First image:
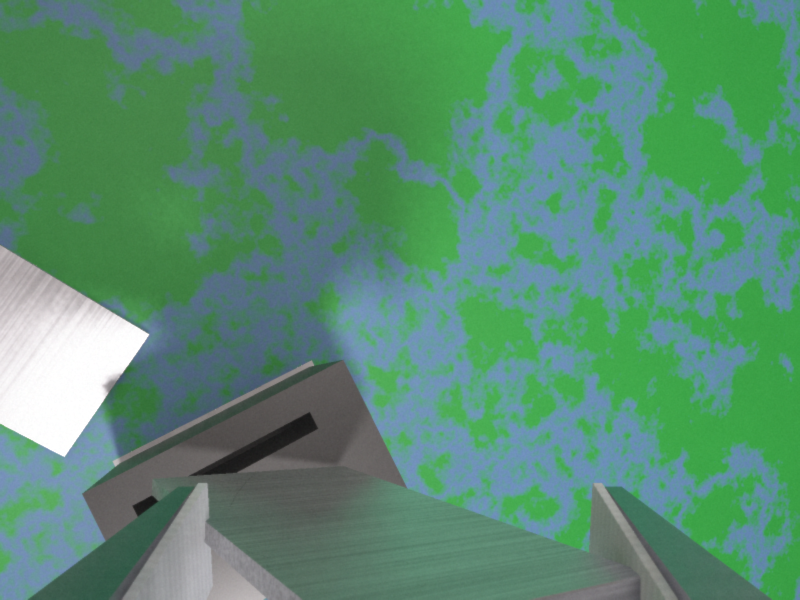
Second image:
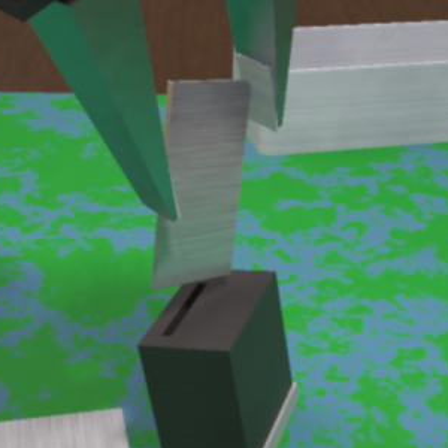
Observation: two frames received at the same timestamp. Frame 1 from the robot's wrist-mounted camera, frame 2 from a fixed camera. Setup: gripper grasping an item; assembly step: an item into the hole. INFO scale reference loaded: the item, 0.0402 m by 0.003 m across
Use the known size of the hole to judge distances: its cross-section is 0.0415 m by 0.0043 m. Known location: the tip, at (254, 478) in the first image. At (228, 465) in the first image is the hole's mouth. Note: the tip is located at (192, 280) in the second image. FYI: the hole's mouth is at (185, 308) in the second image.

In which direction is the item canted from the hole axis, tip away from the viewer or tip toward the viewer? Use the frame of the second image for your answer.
Toward
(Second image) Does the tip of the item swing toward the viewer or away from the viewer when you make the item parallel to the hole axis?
Away
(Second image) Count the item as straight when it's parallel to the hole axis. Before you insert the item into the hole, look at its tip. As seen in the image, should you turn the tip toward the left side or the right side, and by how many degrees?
The right side, 16 degrees
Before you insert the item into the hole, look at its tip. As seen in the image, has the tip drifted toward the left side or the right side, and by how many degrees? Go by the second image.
The left side, 16 degrees
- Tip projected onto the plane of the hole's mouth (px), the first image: (251, 472)
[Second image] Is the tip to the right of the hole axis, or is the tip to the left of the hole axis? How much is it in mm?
Right, 4.8 mm
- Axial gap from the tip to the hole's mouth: 10.9 mm
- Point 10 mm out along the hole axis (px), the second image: (181, 287)
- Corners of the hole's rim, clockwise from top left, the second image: (198, 282), (207, 282), (171, 336), (160, 335)
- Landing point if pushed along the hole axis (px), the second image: (196, 304)
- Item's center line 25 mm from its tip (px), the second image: (197, 222)
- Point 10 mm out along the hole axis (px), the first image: (229, 471)
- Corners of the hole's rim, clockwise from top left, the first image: (132, 505), (309, 411), (318, 428), (141, 524)
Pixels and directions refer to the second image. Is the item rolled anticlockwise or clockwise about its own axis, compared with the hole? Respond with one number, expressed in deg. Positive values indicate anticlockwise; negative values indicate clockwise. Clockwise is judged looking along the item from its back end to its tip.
-28
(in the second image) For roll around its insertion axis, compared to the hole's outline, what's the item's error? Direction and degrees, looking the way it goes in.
Clockwise 28°
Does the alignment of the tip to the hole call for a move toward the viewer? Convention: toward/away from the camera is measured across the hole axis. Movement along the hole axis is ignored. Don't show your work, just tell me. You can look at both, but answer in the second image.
Yes
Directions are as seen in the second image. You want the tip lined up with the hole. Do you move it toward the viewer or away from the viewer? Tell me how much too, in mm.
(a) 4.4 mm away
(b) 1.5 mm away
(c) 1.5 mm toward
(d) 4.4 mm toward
c
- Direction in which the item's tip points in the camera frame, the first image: [-0.52, 0.04, 0.85]
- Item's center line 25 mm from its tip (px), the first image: (303, 504)
